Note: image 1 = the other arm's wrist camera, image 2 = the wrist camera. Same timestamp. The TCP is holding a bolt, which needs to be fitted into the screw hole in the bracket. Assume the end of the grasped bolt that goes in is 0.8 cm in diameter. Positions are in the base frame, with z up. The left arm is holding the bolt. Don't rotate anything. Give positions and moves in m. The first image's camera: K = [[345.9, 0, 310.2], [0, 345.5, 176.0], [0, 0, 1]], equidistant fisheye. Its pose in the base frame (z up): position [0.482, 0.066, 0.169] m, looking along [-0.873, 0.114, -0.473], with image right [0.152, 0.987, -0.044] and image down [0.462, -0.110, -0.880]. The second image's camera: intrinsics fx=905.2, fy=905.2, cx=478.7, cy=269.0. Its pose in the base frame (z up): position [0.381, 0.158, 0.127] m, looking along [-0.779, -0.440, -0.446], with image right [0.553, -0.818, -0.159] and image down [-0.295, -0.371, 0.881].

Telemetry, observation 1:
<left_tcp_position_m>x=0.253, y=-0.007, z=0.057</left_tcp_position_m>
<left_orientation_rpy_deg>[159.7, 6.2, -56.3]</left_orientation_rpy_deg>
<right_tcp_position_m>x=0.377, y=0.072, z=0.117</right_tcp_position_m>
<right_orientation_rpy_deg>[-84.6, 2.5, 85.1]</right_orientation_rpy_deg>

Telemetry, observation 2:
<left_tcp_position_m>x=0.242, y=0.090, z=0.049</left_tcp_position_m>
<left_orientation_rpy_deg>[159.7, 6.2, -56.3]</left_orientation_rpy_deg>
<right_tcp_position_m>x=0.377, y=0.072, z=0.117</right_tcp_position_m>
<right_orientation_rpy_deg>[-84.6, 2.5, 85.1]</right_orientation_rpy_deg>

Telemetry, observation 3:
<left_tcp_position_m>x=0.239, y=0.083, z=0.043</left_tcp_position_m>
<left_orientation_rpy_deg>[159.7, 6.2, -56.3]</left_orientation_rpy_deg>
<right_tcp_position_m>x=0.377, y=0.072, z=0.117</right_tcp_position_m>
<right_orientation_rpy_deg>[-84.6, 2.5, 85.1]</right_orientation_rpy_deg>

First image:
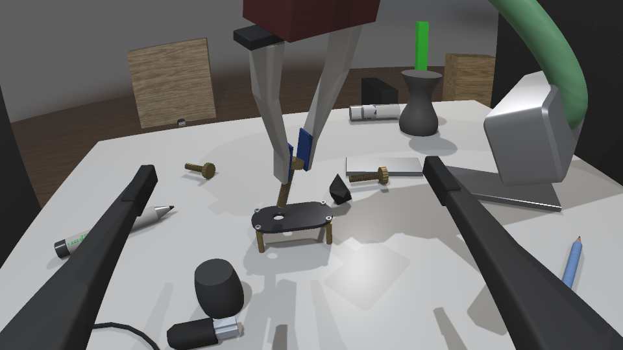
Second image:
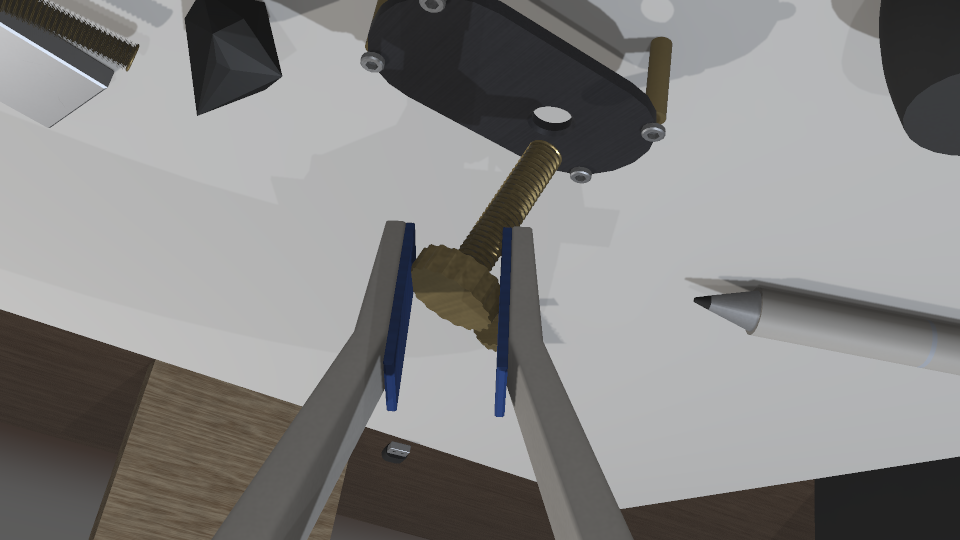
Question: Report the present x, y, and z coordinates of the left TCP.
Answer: x=0.239, y=0.083, z=0.043
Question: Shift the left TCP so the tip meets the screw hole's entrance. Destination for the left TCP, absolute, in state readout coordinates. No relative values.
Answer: x=0.235, y=0.080, z=0.031
